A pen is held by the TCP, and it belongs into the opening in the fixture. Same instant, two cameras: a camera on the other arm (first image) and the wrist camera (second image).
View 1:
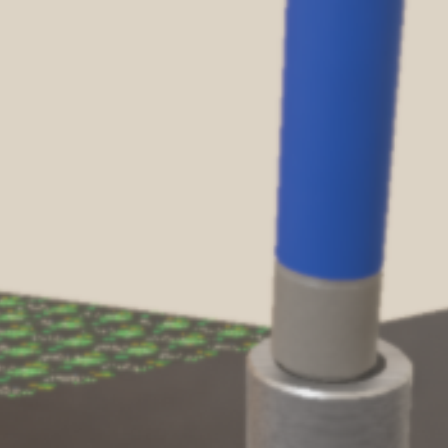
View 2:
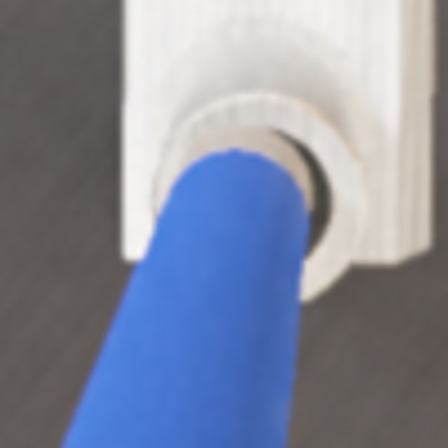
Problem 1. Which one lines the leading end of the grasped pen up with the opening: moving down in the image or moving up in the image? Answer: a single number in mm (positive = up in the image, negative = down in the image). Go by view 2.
-0.9

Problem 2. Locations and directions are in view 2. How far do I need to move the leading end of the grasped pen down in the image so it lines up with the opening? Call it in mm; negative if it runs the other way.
0.9

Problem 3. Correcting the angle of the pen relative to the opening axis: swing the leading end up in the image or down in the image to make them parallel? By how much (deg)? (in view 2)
2° down

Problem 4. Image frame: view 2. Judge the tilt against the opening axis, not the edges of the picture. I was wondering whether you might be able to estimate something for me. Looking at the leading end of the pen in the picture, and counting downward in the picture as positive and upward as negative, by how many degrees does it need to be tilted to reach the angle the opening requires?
+2°

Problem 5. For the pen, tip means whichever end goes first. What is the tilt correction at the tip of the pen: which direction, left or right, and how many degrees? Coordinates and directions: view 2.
Left, 2°

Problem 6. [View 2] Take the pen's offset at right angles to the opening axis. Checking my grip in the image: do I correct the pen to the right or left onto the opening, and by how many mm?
Right, 1.2 mm

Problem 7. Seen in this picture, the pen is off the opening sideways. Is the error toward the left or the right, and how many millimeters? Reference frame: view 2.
Toward the left, 1.2 mm

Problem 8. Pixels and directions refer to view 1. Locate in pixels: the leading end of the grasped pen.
(323, 361)

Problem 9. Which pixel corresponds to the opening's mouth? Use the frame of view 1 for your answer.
(330, 360)

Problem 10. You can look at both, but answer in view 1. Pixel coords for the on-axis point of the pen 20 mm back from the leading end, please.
(334, 178)

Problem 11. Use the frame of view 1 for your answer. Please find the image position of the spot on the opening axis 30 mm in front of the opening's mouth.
(337, 74)

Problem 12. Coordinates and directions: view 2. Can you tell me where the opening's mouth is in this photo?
(258, 202)

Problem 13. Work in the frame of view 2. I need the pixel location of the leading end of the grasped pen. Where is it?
(242, 191)

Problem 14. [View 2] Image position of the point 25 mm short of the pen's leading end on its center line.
(225, 262)

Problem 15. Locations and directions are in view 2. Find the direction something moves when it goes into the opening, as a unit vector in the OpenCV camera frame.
[0.01, 0.01, 1.00]

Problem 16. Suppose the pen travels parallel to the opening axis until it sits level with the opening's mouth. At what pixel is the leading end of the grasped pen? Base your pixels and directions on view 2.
(242, 190)

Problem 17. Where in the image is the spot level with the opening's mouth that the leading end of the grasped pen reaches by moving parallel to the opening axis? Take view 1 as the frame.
(323, 364)

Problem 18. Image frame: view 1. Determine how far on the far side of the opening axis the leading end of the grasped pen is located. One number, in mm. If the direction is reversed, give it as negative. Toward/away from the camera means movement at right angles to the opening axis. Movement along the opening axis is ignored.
-1.3

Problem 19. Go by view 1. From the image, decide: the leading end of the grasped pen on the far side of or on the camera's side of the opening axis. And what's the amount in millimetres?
1.3 mm to the camera's side

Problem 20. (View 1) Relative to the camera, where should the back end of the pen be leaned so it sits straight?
Away from the camera

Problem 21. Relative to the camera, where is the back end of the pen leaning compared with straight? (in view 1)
Toward the camera

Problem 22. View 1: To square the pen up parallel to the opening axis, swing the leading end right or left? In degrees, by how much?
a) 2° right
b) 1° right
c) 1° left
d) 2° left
a

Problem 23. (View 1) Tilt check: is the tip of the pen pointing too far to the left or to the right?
left
